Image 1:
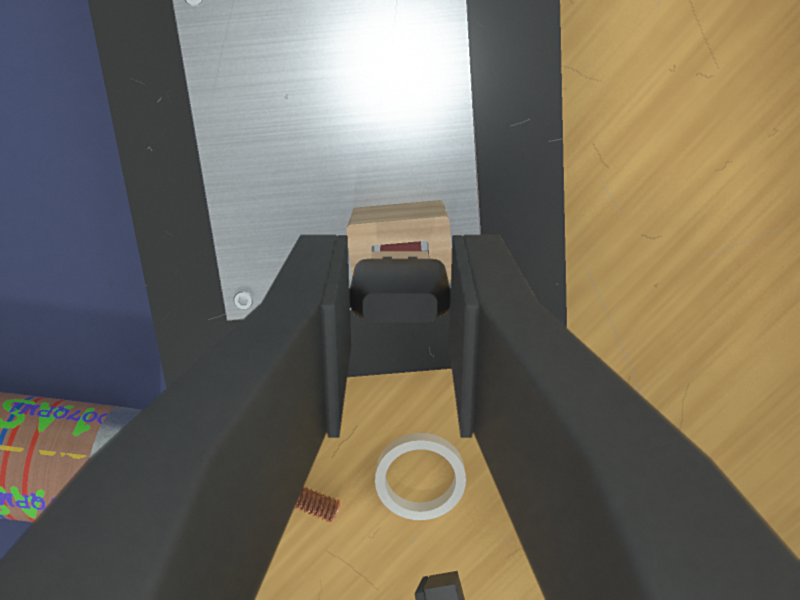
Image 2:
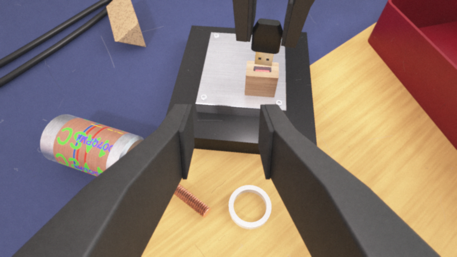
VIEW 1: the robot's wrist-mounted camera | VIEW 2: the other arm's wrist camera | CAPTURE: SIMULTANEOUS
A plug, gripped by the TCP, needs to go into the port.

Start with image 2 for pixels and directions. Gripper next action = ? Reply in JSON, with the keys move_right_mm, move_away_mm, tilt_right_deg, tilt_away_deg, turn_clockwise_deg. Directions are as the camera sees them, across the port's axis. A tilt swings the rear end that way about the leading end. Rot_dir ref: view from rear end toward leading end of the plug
{"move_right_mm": 0.1, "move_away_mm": 0.1, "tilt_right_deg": 0, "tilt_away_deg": 0, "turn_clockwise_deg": -5}
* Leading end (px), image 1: (400, 261)
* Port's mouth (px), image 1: (400, 254)
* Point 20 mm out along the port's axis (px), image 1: (400, 279)
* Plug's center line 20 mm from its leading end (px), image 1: (400, 288)
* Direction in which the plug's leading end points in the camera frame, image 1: [0.00, -0.30, 0.95]
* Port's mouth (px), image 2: (262, 69)
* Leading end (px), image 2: (263, 63)
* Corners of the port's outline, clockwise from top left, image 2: (253, 65), (271, 67), (271, 72), (253, 71)
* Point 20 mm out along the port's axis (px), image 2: (265, 46)
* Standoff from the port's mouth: 6 mm
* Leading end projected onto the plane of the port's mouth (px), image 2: (262, 69)
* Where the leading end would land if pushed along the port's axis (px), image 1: (400, 254)

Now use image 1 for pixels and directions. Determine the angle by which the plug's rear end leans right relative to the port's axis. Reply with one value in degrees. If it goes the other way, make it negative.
0
